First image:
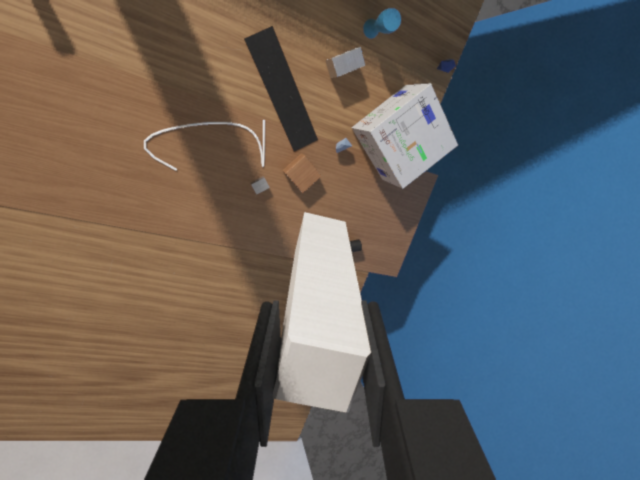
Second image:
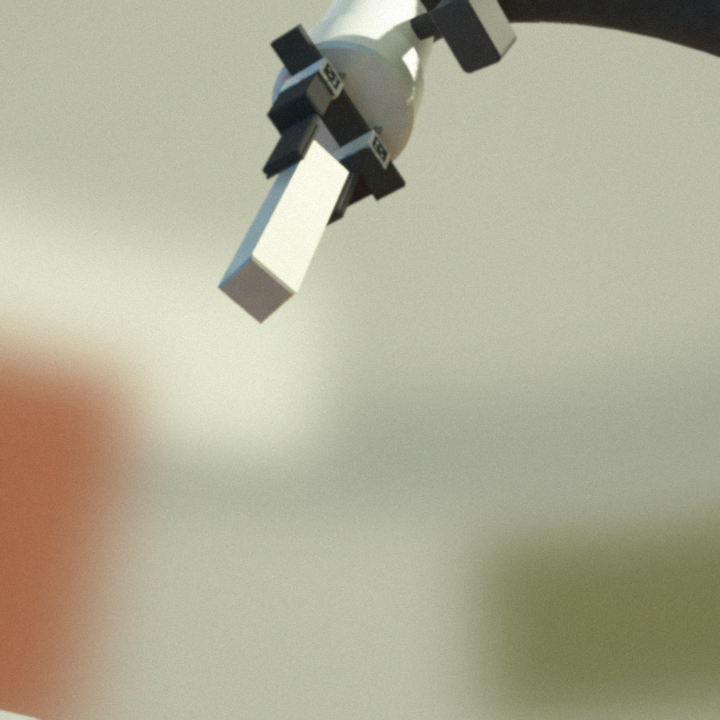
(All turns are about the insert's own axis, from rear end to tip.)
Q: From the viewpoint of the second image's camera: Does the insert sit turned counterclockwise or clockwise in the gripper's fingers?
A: counterclockwise
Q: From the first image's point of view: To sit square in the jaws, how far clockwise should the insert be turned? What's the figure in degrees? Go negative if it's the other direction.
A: -13.9
